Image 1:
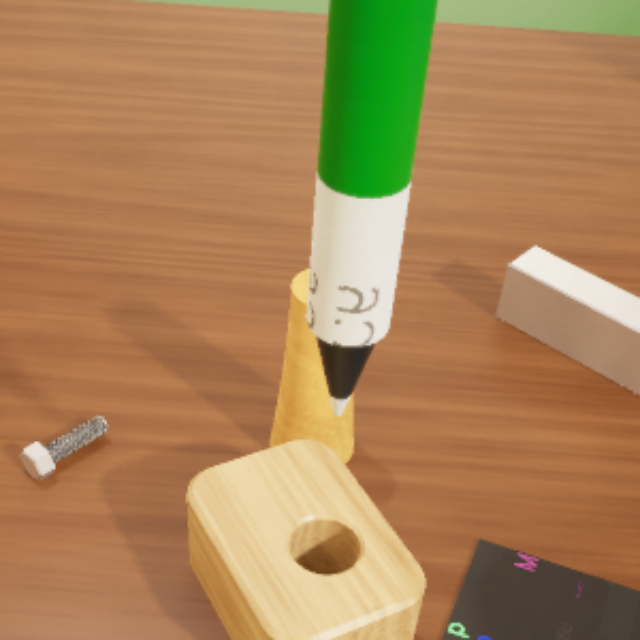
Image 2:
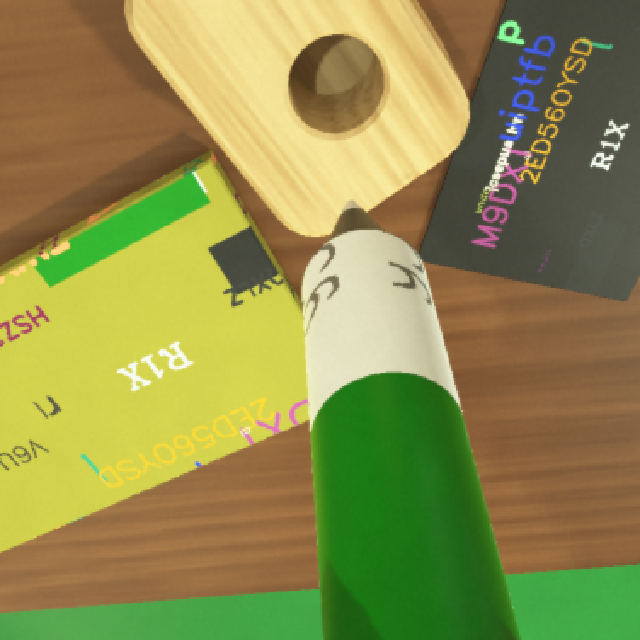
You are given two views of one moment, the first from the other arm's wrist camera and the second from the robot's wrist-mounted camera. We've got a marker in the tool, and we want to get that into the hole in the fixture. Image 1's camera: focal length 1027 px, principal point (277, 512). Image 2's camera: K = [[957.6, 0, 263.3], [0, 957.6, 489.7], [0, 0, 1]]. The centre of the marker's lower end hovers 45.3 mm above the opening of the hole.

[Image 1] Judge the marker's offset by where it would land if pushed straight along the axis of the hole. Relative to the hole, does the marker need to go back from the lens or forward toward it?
Back from the lens, 2.0 mm.
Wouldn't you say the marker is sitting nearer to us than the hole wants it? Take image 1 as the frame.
Yes
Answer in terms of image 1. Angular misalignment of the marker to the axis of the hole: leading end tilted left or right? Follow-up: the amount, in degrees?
0°
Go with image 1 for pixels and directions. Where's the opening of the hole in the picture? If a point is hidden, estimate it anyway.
(325, 543)
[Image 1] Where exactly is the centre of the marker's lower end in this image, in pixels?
(337, 413)
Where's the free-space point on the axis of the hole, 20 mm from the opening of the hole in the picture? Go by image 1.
(331, 488)
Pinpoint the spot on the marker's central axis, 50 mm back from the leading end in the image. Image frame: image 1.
(361, 203)
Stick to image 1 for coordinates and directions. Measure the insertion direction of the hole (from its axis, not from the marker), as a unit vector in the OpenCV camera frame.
[-0.04, 0.66, 0.75]
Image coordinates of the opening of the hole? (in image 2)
(336, 87)
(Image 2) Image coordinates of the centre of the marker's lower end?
(350, 204)
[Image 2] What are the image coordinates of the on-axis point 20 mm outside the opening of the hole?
(342, 128)
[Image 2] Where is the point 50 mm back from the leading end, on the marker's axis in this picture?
(382, 402)
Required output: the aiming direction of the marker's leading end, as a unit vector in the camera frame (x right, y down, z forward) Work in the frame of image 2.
[0.00, -0.66, 0.75]
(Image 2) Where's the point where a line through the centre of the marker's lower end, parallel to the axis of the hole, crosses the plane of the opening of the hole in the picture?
(334, 98)
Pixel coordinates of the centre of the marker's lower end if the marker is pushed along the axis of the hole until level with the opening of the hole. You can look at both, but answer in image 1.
(322, 549)
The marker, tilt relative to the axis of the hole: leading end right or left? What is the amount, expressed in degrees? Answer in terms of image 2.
0°
